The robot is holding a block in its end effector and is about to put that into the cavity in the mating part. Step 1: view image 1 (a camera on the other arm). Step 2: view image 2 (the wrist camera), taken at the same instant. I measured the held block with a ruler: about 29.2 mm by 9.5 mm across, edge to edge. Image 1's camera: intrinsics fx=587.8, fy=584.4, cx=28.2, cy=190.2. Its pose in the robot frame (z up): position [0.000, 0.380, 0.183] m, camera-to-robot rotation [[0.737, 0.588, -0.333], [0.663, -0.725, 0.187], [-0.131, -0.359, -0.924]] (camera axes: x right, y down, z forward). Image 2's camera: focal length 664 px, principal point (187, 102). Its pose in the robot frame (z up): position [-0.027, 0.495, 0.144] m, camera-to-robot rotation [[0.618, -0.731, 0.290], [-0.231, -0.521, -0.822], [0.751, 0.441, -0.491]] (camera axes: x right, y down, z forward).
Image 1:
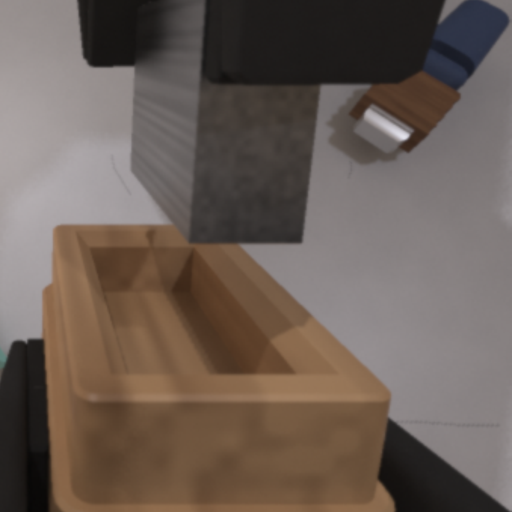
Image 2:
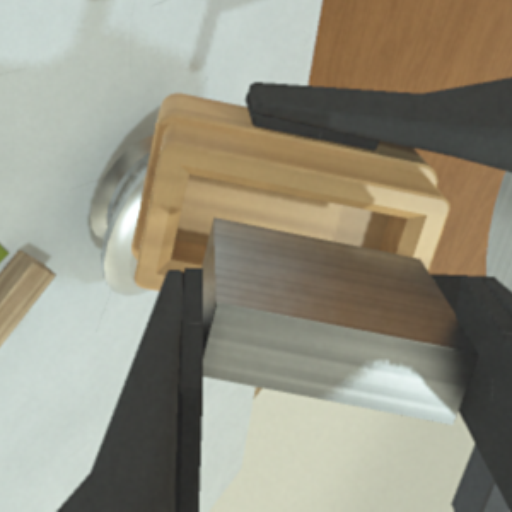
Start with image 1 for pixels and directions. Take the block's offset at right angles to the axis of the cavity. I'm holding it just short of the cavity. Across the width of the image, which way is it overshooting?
To the right.
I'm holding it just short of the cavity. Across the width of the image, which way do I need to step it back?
To the left.
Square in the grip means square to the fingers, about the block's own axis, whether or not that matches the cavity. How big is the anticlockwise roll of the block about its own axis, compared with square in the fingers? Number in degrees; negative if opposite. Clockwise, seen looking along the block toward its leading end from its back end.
-10
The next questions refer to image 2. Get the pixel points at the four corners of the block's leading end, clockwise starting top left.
(213, 216), (420, 258), (400, 317), (199, 277)
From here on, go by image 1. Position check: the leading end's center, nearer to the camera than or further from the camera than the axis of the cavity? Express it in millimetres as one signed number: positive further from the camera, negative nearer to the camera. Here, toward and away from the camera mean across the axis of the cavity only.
-0.5
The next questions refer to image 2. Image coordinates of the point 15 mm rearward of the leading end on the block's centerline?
(328, 333)
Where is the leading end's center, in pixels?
(308, 267)
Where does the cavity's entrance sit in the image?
(288, 245)
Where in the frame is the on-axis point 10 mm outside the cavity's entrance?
(297, 278)
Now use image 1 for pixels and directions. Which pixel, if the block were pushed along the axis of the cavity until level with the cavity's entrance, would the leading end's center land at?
(190, 285)
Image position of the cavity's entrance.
(170, 282)
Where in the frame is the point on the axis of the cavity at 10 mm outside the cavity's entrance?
(175, 197)
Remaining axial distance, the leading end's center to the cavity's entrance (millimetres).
10.0 mm
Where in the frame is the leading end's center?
(197, 199)
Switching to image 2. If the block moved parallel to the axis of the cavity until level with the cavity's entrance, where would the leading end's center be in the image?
(298, 234)
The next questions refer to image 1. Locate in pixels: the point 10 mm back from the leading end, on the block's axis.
(203, 107)
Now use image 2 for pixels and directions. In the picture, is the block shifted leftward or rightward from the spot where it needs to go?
It's shifted rightward.
